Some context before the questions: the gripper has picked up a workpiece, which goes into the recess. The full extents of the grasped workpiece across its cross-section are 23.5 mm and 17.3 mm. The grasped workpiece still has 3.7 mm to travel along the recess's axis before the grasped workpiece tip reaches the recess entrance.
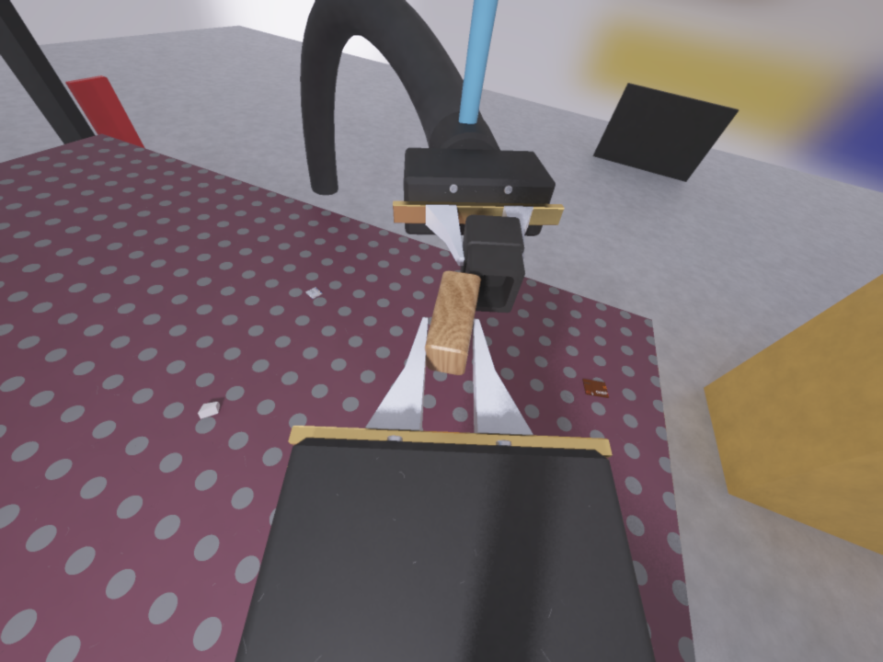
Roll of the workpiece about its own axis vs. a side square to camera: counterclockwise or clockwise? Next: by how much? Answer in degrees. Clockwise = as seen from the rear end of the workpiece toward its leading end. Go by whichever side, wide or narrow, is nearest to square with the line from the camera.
4° counterclockwise

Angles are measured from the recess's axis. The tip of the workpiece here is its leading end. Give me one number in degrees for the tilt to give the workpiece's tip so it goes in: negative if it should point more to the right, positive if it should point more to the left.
+10°

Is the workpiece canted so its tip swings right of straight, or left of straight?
Right

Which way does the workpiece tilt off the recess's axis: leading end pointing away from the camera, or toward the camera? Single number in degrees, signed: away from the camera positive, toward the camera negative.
-2

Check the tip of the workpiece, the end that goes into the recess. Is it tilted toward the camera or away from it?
Toward the camera

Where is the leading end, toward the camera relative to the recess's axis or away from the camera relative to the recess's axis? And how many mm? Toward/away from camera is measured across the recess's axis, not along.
9.0 mm toward

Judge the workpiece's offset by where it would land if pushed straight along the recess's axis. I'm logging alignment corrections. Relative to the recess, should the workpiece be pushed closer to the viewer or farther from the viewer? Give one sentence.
It should be pushed farther from the viewer.

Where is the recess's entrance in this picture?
(492, 292)

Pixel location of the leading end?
(460, 287)

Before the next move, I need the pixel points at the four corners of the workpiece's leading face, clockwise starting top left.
(445, 270), (479, 275), (474, 303), (444, 298)

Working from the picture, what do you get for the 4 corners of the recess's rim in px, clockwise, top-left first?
(477, 274), (515, 276), (504, 308), (471, 306)

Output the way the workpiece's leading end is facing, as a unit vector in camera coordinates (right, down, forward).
[0.20, -0.84, 0.50]

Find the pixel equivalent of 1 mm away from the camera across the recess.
1.3

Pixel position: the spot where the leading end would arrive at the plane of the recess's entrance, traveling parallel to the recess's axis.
(460, 282)

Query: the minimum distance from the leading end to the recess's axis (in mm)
17.6

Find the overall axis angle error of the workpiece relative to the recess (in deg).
10
